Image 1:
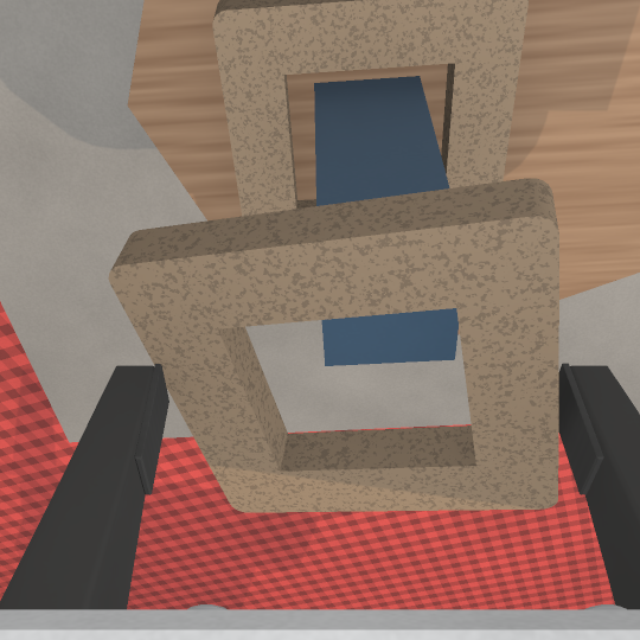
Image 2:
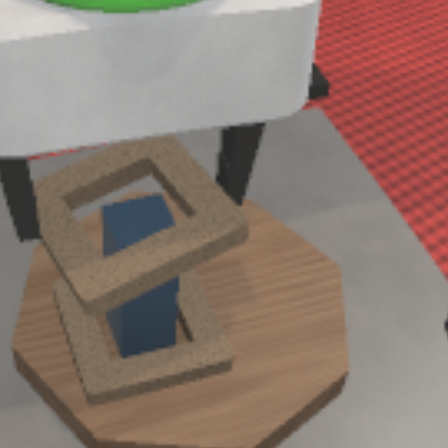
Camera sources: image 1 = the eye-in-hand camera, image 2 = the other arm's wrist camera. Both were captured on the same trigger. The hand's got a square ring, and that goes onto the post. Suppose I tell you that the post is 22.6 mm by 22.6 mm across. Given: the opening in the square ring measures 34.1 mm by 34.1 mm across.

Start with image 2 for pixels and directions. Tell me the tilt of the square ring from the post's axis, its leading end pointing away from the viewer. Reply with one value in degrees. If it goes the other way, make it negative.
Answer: 3
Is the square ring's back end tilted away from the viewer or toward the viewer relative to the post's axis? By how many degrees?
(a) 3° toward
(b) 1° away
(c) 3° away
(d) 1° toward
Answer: a
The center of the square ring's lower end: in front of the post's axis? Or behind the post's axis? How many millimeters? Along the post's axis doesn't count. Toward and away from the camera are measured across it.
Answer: 6.8 mm in front
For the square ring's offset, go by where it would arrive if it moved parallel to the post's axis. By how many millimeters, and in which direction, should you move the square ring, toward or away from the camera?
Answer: 6.8 mm away from the camera
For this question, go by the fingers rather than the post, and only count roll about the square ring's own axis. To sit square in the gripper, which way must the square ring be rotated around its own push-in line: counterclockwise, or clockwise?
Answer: It must be rotated clockwise, by 14 degrees.
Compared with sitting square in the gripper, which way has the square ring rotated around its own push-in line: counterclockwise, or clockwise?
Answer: It has rotated counterclockwise, by 14 degrees.
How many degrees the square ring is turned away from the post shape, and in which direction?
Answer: 10° counterclockwise
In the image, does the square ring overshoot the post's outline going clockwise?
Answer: No.
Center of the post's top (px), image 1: [390, 313]
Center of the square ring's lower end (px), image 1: [360, 362]
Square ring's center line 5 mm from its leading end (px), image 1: [357, 384]
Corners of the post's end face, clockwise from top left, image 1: [317, 261], [467, 252], [455, 359], [325, 366]
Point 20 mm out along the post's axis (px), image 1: [402, 405]
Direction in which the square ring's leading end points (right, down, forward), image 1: [0.15, -0.72, 0.68]
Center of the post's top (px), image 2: [140, 219]
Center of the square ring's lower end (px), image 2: [130, 222]
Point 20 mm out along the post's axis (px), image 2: [140, 176]
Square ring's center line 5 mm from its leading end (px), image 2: [128, 212]
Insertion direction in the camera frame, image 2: [0.02, 0.65, 0.76]
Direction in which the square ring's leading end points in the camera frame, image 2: [0.16, 0.61, 0.78]
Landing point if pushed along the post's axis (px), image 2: [130, 233]
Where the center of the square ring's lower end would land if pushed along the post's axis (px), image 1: [358, 340]
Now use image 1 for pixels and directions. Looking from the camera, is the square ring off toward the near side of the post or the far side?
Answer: Far side
